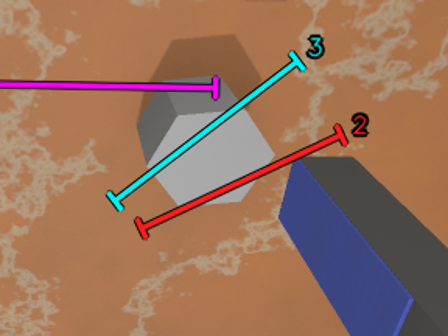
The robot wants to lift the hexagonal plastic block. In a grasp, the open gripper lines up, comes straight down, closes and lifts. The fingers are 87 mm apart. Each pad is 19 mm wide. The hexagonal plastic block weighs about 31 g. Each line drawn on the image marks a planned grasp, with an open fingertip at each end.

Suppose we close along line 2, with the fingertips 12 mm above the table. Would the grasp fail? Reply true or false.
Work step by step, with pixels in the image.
Open fingertips: [141, 228] and [340, 135]
Way in: clear.
The fingers overlap it by 15 mm from their tips.
They only catch its edge, so the first finger pushes it aside.
Answer: true
